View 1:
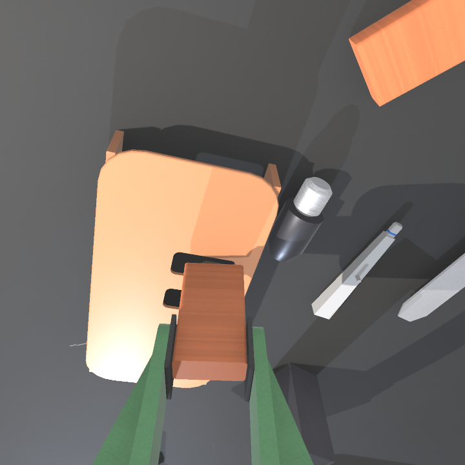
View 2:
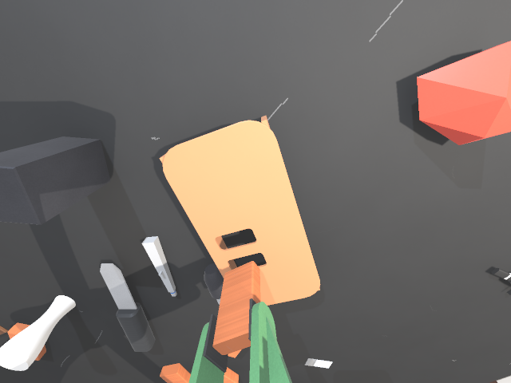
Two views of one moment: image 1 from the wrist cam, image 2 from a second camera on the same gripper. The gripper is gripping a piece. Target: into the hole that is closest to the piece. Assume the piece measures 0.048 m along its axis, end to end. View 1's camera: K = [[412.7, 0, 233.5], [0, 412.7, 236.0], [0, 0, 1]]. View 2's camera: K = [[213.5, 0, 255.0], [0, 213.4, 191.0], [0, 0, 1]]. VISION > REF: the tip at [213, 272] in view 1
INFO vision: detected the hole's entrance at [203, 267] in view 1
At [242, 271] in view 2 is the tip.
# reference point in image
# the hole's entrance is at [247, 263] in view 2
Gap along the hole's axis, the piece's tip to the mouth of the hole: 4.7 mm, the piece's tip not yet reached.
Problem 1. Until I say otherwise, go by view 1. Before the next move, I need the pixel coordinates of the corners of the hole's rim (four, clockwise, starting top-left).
[174, 251], [237, 261], [229, 283], [169, 273]

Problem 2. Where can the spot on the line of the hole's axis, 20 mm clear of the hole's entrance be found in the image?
[201, 302]

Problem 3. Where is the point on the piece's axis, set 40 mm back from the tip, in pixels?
[210, 352]

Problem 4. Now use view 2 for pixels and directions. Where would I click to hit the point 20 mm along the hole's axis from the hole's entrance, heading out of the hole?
[245, 286]

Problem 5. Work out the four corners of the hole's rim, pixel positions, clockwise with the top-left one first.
[226, 260], [261, 252], [267, 265], [233, 273]

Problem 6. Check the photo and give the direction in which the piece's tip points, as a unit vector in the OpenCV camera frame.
[0.00, -0.44, 0.90]

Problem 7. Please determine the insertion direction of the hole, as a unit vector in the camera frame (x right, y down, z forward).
[0.03, -0.44, 0.90]

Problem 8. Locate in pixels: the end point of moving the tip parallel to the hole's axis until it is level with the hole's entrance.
[242, 266]

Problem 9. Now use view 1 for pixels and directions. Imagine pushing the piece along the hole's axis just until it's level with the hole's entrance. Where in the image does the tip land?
[213, 265]

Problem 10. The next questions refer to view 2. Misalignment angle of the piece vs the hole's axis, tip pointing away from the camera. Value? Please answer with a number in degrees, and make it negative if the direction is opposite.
+1

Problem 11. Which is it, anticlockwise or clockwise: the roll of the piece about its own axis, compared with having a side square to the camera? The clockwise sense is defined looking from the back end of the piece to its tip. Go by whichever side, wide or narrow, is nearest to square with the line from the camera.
anticlockwise

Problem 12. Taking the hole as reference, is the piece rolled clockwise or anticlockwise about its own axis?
anticlockwise

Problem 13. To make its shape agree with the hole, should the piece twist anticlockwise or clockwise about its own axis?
clockwise

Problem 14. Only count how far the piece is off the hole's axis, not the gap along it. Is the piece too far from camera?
Yes

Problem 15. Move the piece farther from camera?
No

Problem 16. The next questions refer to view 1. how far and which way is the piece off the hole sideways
5 mm right

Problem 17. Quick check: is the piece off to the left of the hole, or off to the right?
It's off to the right.
